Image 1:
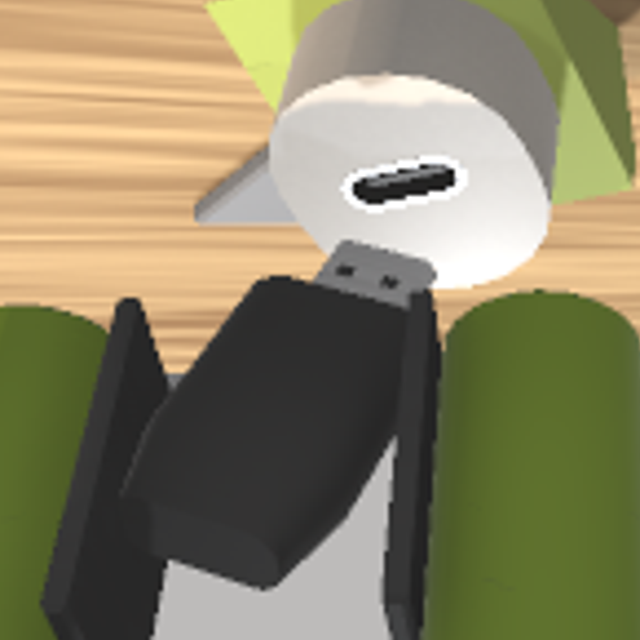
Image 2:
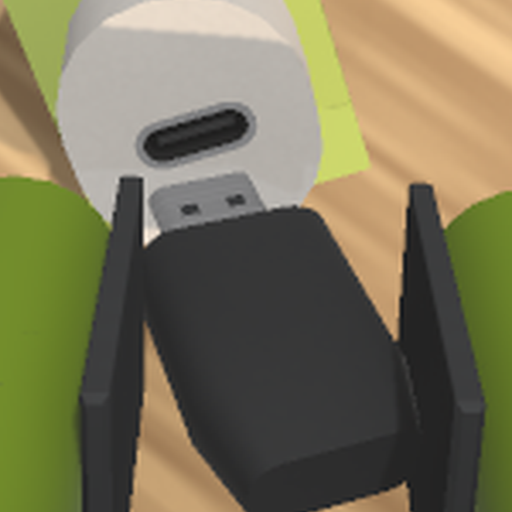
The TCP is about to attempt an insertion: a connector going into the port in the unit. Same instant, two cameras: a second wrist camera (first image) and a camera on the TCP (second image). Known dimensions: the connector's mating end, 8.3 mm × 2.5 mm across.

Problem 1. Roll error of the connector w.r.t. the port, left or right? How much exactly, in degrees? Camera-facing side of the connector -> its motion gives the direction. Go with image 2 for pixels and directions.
Right, 18 deg
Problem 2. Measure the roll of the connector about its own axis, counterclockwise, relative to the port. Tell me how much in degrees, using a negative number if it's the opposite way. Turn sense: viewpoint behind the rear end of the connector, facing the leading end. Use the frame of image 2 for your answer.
-18
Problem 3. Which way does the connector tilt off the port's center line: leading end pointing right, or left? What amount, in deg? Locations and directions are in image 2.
Left, 16 deg
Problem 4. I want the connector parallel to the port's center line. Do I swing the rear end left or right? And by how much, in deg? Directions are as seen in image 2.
Left, 16 deg
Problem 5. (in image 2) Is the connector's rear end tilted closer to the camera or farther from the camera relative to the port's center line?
Farther
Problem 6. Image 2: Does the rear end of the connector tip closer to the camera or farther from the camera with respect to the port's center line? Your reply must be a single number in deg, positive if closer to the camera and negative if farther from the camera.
-8
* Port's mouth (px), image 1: (404, 183)
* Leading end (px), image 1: (388, 259)
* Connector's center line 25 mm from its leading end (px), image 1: (215, 515)
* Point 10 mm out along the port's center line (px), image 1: (384, 283)
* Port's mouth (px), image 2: (196, 135)
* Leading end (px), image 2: (199, 189)
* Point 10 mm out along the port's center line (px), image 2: (199, 204)
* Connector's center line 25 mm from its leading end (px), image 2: (323, 447)
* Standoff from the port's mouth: 7.9 mm
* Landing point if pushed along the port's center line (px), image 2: (196, 136)
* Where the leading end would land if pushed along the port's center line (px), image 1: (403, 182)
